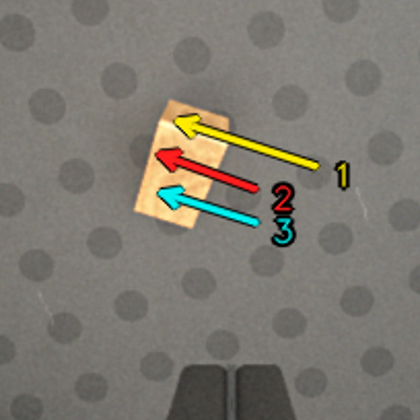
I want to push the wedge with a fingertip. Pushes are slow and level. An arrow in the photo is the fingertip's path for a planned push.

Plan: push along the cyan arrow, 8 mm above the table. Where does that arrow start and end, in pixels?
From (255, 222) to (162, 192)

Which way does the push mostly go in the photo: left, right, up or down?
left

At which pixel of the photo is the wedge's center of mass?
(184, 157)

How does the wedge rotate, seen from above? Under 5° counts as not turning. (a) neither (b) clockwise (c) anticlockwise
b
